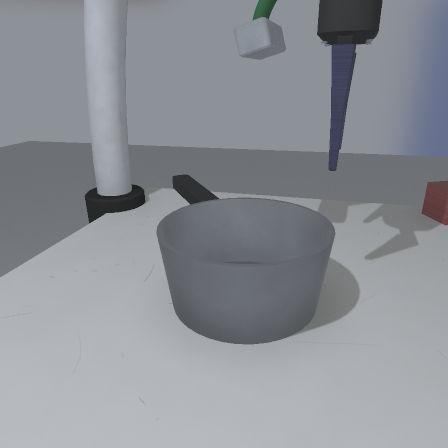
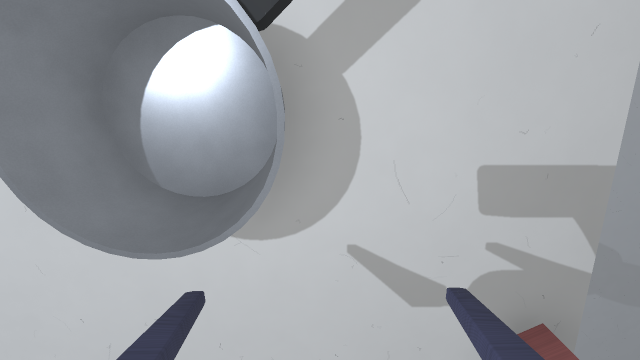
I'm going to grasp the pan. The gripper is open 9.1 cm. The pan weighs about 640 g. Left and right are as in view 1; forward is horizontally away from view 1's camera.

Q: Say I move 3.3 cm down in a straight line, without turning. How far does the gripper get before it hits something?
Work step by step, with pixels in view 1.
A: Path of the gripper's tip: [335, 158] to [332, 191]
Height above the table: 11.0 cm to 7.7 cm
Nothing is in the way.
Answer: All the way
